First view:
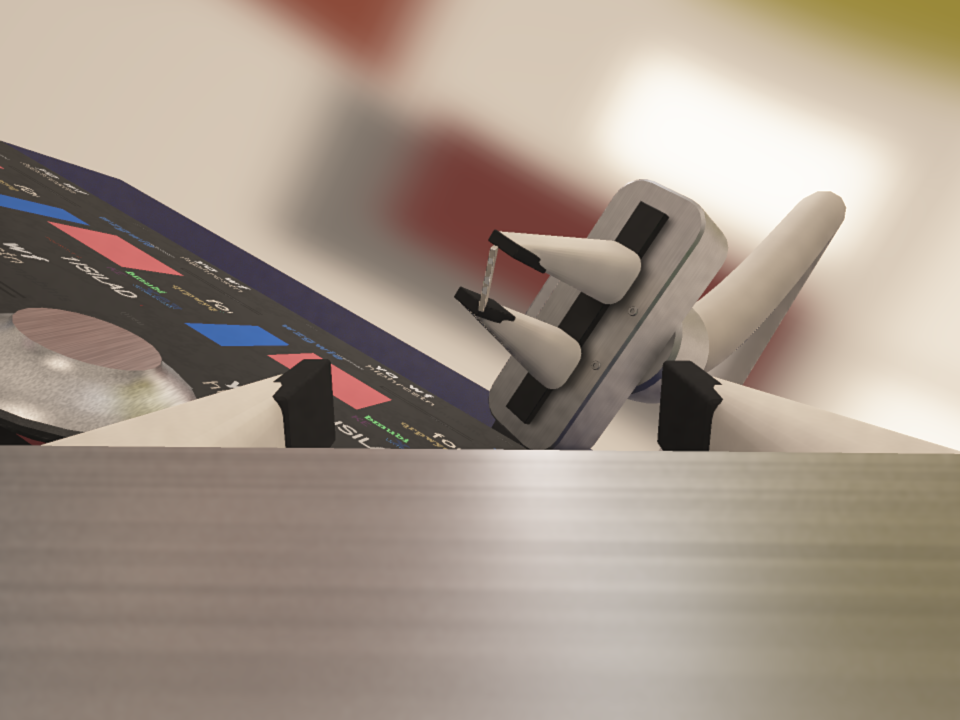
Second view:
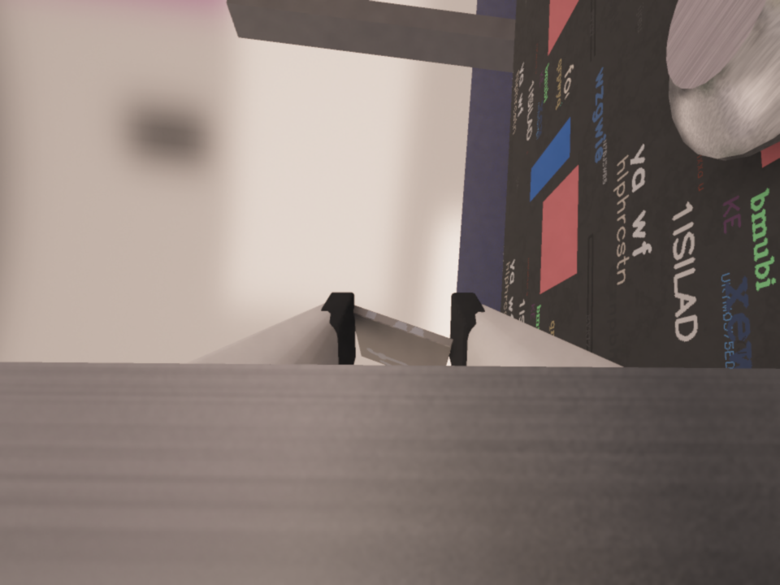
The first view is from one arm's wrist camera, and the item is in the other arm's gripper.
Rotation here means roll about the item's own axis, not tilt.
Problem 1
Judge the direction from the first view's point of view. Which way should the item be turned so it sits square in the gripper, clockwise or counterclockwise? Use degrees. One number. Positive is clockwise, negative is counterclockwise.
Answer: 20
